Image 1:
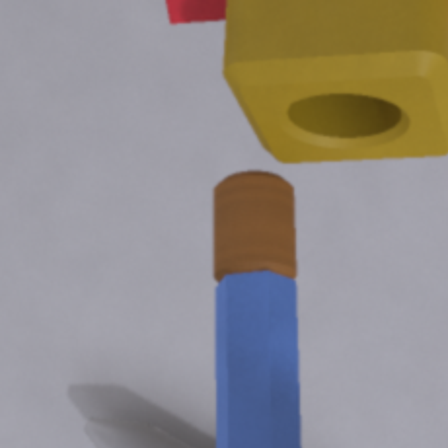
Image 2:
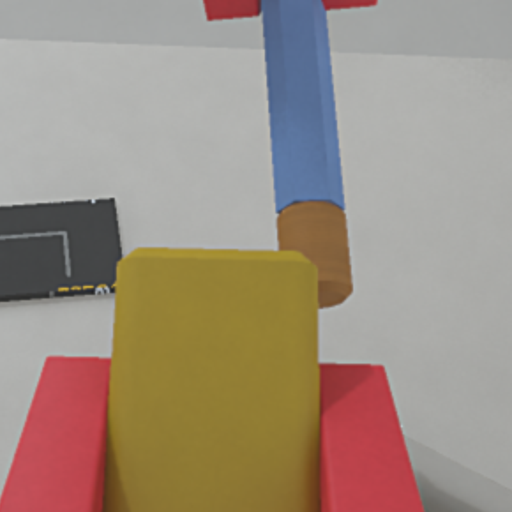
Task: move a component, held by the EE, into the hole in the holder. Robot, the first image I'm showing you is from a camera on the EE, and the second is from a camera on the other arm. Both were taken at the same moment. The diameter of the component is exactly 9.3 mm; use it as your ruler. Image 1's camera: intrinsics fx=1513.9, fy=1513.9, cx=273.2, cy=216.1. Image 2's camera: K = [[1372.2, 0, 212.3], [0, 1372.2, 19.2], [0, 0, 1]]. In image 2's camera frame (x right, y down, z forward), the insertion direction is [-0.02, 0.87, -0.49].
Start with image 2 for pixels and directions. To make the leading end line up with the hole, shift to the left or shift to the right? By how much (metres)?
Left, 0.0121 m
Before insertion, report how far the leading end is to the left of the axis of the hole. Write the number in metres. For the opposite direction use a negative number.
-0.0121
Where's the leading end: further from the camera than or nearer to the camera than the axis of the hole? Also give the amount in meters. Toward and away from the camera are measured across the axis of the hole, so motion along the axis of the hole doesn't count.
Further, 0.0126 m
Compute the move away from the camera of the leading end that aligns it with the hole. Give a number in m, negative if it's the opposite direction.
-0.0126
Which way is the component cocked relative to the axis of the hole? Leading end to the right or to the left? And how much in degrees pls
Right, 4°
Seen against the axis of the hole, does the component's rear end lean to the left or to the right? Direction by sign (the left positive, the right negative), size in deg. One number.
4
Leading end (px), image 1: [253, 183]
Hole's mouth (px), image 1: [344, 122]
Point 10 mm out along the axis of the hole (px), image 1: [341, 210]
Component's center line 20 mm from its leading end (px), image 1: [256, 352]
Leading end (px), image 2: [317, 300]
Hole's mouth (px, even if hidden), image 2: [220, 276]
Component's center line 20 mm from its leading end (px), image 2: [306, 157]
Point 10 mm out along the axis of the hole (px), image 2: [222, 199]
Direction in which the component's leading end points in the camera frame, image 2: [0.04, 0.87, -0.49]
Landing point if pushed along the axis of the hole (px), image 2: [318, 310]
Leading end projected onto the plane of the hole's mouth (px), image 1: [254, 172]
